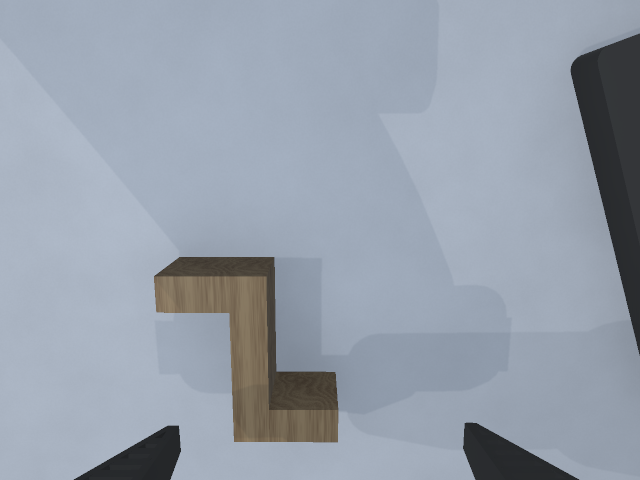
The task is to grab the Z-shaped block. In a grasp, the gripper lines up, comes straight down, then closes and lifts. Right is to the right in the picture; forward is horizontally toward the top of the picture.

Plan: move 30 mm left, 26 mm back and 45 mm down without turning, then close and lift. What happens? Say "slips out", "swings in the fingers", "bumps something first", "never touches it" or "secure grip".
slips out
